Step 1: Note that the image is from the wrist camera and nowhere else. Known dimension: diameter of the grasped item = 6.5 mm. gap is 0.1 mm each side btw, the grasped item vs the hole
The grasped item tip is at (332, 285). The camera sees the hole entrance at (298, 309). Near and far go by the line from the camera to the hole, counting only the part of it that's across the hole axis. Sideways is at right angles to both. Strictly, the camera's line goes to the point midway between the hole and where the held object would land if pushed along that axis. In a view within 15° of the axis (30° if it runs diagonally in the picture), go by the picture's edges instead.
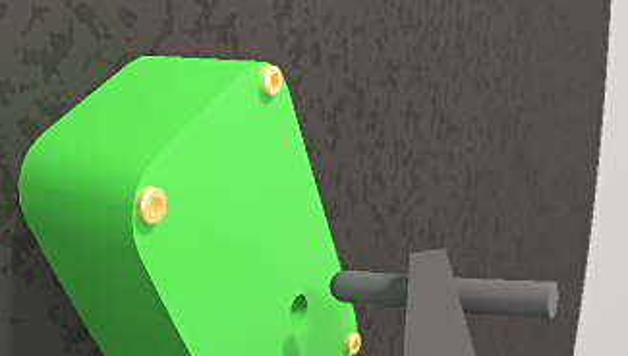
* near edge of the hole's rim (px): (290, 308)
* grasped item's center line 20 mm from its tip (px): (423, 293)
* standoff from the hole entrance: 9.1 mm
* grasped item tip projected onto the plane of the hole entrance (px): (293, 277)

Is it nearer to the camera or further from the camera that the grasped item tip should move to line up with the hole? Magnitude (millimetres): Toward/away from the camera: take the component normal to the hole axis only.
further, 5.3 mm

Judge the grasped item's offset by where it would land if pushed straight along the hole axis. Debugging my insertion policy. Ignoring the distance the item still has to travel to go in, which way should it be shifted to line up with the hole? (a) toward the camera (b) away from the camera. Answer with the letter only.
b

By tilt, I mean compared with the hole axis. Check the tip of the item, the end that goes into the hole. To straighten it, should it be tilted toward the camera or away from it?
Toward the camera

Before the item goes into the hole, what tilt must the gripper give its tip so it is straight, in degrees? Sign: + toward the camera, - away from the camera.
+6°

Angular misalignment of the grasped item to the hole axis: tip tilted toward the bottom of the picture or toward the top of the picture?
down

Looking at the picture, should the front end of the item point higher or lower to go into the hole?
higher

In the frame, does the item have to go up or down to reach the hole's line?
It has to go down in the frame.

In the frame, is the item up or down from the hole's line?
It's up from the line in the frame.
